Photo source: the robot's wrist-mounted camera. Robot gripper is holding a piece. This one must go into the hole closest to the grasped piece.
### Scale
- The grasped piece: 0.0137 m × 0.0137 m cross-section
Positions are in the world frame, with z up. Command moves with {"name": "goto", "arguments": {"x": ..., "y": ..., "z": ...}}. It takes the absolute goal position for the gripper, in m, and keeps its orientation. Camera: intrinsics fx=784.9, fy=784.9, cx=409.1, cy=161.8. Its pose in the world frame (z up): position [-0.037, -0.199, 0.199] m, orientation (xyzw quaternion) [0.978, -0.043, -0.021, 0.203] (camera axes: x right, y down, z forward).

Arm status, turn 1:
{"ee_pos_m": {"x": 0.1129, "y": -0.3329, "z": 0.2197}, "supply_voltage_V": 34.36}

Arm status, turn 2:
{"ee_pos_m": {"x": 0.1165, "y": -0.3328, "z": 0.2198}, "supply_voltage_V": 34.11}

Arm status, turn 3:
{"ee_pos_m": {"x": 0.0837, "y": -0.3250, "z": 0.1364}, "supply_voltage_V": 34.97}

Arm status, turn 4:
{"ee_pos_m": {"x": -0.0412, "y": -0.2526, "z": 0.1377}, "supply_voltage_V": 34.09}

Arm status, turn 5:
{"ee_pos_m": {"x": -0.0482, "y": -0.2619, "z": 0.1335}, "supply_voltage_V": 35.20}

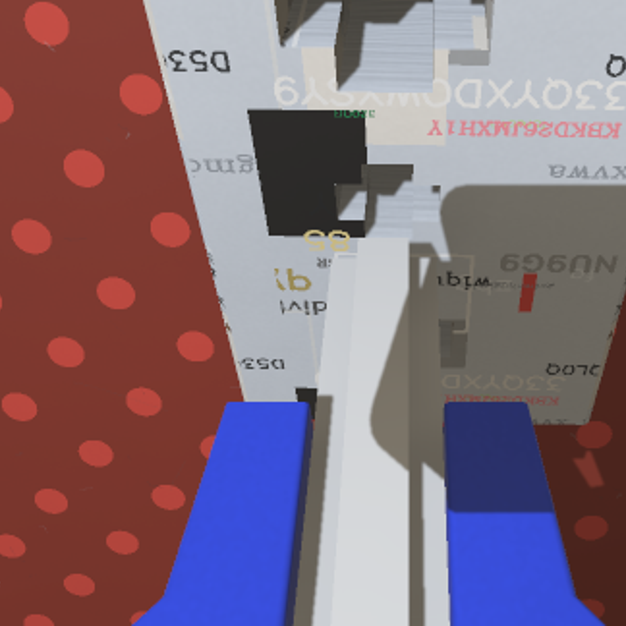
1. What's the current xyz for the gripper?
{"x": -0.0482, "y": -0.2619, "z": 0.1335}

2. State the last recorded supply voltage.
35.20 V

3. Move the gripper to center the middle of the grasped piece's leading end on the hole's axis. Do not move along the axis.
{"name": "goto", "arguments": {"x": -0.0473, "y": -0.2558, "z": 0.1355}}

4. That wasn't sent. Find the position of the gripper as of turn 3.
{"x": 0.0837, "y": -0.3250, "z": 0.1364}
